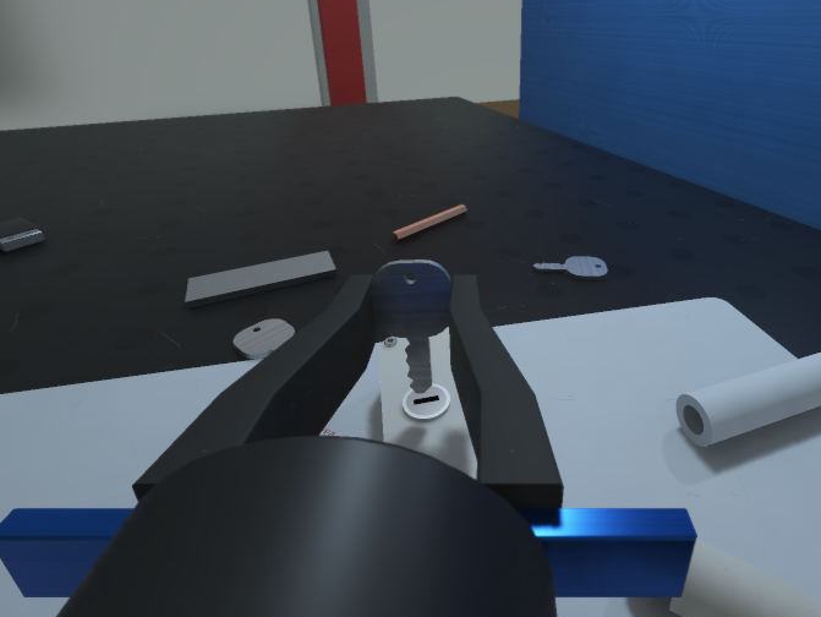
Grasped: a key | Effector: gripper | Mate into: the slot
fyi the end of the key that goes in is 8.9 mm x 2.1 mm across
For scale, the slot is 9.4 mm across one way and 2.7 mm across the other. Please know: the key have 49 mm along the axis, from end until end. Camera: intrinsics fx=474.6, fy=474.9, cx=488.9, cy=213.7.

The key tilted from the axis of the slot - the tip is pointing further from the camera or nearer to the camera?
Nearer
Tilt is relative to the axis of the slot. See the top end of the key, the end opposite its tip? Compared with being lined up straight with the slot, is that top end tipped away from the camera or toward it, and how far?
Away from the camera, 10 degrees.
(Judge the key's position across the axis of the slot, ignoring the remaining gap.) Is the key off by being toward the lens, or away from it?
Toward the lens, 5.3 mm.
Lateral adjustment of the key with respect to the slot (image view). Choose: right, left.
Right
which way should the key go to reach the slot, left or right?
right
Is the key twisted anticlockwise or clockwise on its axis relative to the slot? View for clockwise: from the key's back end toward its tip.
Clockwise
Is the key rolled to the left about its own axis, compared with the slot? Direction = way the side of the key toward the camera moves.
Yes
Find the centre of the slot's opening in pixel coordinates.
(426, 400)
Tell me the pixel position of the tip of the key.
(420, 391)
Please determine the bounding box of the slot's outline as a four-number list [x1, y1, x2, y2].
[413, 395, 439, 405]
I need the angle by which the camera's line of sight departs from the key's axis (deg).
57
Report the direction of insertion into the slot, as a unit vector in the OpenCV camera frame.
[0.00, 0.92, 0.39]
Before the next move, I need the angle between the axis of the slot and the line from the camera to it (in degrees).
46
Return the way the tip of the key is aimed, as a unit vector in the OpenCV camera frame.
[0.04, 0.97, 0.22]
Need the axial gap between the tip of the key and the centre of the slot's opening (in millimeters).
9.3
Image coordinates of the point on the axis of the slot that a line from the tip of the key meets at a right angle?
(425, 380)
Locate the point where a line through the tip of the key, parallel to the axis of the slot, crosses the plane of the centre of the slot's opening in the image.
(422, 411)
